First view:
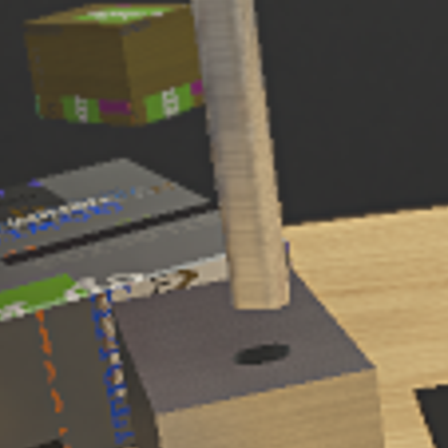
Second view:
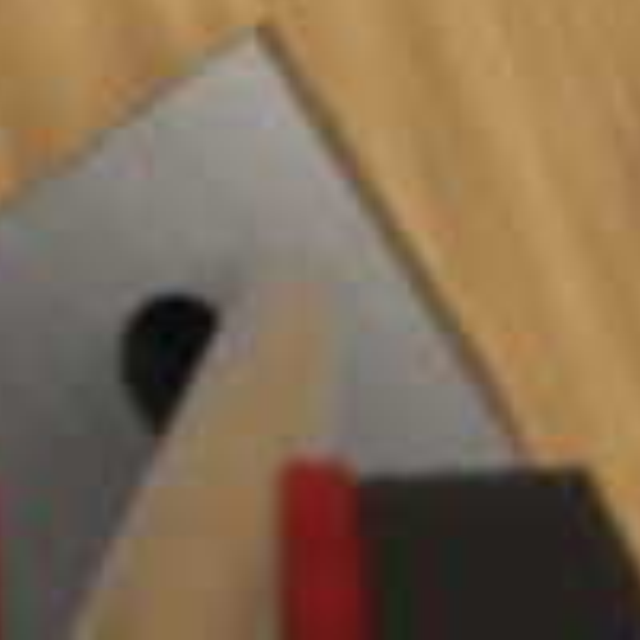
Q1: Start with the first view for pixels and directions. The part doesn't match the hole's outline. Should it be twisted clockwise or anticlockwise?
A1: anticlockwise
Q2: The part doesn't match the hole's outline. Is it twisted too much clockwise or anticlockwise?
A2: clockwise
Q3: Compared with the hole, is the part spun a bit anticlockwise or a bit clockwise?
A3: clockwise
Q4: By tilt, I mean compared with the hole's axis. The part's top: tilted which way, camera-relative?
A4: Away from the camera.
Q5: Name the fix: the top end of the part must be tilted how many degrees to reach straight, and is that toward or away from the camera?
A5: 2 degrees toward the camera
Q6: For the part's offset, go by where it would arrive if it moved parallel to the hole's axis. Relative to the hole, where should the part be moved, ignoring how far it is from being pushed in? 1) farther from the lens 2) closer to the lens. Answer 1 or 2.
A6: 1
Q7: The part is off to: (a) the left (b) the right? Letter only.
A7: b
